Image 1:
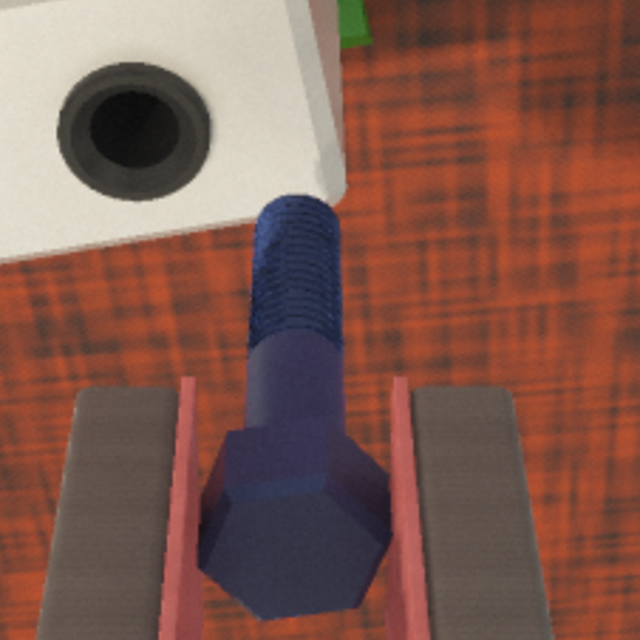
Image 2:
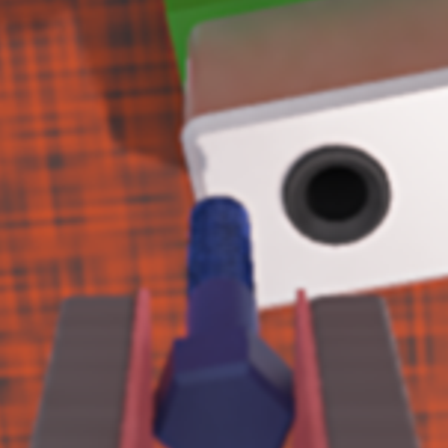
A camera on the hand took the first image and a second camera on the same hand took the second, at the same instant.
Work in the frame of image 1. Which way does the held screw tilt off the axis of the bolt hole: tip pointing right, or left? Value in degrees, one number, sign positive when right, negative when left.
1
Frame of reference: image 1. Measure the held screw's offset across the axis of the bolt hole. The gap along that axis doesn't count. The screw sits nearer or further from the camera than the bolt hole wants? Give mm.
Further, 1 mm.
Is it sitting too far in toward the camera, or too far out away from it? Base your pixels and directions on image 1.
Too far out away from it
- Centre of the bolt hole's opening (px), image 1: [133, 139]
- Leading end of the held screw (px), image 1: [297, 228]
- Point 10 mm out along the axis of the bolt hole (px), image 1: [124, 196]
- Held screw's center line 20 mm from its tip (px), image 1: [295, 364]
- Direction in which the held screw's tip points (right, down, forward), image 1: [0.01, -0.46, 0.89]
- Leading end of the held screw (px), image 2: [219, 220]
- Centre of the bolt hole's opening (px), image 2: [337, 199]
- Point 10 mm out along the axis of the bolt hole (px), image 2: [344, 234]
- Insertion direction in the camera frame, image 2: [0.03, -0.43, 0.90]
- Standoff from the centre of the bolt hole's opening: 0.011 m
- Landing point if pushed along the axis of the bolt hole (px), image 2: [219, 182]
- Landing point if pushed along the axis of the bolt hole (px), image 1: [297, 163]
